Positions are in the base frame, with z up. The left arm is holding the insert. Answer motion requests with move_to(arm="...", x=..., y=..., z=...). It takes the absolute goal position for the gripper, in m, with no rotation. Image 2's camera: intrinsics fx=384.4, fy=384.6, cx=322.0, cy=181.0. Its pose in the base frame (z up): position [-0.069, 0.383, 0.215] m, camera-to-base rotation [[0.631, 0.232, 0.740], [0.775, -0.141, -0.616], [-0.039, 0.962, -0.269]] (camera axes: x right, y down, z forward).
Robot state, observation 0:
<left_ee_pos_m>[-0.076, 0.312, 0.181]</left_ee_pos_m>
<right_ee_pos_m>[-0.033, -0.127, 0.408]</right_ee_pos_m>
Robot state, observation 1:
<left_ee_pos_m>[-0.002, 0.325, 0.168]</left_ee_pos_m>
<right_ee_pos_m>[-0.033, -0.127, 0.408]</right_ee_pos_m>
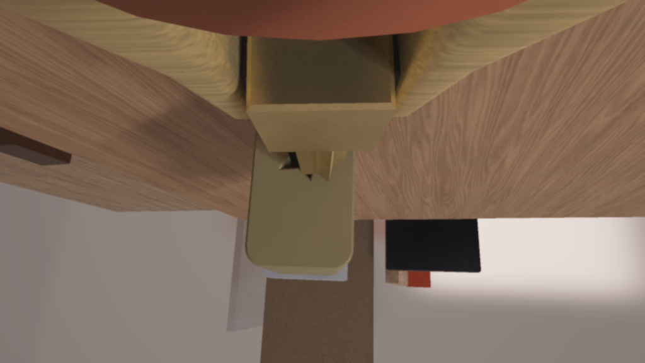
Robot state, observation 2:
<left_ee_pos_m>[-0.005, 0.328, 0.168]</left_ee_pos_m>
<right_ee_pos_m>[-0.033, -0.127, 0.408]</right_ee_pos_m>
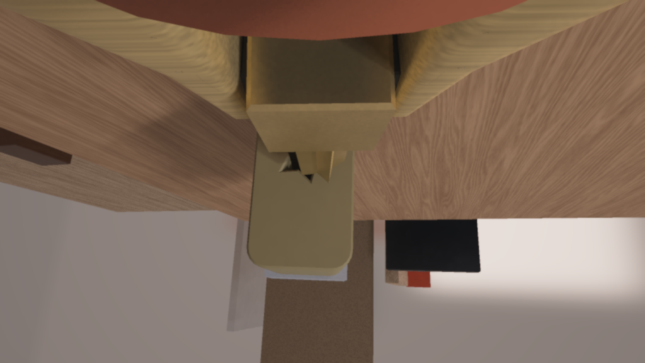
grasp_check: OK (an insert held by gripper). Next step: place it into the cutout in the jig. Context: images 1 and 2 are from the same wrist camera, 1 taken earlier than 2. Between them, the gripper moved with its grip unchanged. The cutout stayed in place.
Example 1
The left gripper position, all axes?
[-0.005, 0.328, 0.168]
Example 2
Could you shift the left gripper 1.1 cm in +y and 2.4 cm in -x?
move_to(arm="left", x=-0.029, y=0.339, z=0.168)
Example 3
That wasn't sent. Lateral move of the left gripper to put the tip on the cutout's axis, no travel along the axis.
move_to(arm="left", x=-0.011, y=0.321, z=0.162)
